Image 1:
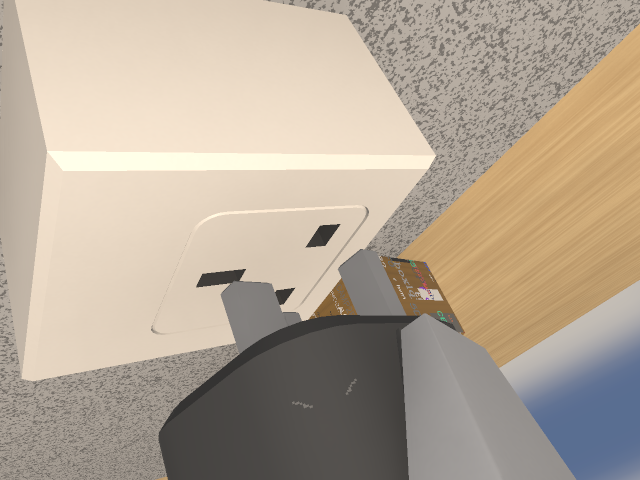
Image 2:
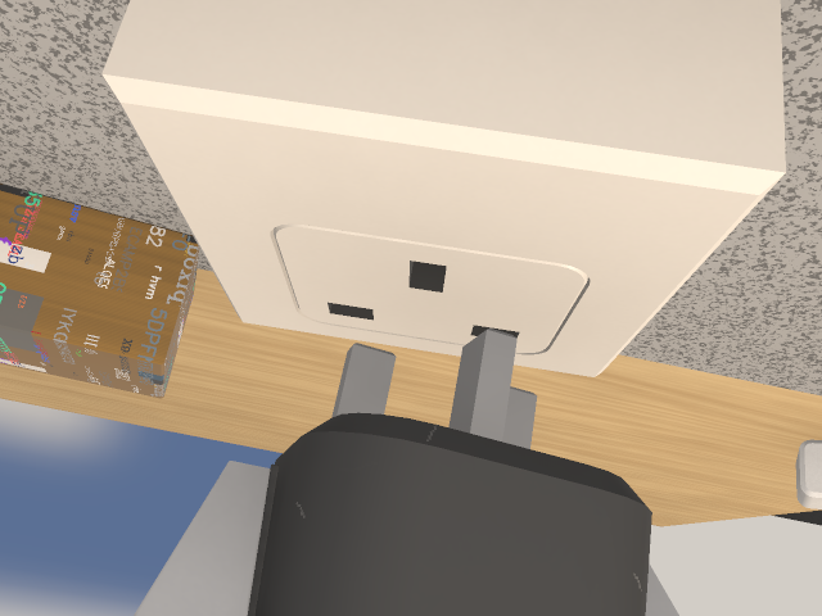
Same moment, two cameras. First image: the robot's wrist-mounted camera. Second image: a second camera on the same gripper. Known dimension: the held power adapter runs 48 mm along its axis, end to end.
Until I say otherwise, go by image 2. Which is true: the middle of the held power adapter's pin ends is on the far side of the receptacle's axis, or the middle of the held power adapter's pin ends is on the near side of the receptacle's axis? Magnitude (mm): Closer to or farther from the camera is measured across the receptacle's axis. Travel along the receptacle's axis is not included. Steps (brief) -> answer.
Image 2: tip at (467, 354), receptacle at (424, 298)
Image 1: tip at (278, 288), receptacle at (257, 273)
Let g be the gap along the axis, d the offset away from image 2's camera, and s the offset to the right in image 2
s ≈ 6.9 mm
In image 2 it looks 6.4 mm out along the axis: 0.93 g + 0.38 d - 0.01 s = 6.4
In image 1 it looks 2.6 mm across the axis (right is positive): 0.87 d + 0.5 s = 2.6
Solving: g = 7.4 mm, d = -1.0 mm
So: near side, 1.0 mm
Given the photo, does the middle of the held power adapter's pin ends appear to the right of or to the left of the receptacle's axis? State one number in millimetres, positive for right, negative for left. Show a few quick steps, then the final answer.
Tip at (467, 354), receptacle at (424, 298)
Gap along the axis ≈ 7.4 mm
Pushed straight in, it lands at (474, 303)
Its miss has a component of 49.9 px right
Scale that way ≈ 7.24 px/mm
Offset = 49.9 / 7.24 = 6.9 mm
So: +6.9
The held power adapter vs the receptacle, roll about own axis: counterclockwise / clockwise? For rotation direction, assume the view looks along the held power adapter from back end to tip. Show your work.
Across its tip, its midline runs from (367, 325) to (562, 381)
Matched to the receptacle, that would run from (364, 334) to (572, 374)
So it's rolled about 16° clockwise
So: clockwise
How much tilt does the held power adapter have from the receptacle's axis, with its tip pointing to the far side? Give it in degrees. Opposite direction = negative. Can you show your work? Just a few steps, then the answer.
If it were straight, the held power adapter would be seen about 72° from end-on
It's seen about 71° from end-on
Its back end leans 72 - 71 = 1° to the near side, so its tip points to the far side
So: +1
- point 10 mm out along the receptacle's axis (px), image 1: (275, 319)
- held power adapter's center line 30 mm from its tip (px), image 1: (342, 457)
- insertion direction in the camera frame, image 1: [-0.38, -0.80, 0.46]
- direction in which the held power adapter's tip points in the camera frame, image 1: [-0.35, -0.82, 0.45]
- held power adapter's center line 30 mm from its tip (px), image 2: (427, 589)
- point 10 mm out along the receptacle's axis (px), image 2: (413, 367)
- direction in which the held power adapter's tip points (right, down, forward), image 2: [0.19, -0.91, 0.37]
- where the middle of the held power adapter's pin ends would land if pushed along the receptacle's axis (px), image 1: (264, 253)
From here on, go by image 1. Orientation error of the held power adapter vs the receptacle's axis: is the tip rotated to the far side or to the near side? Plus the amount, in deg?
near side, 1°
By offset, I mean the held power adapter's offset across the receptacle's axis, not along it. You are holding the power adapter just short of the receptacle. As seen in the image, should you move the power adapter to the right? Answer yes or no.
No
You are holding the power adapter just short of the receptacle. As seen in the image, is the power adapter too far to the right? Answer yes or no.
Yes
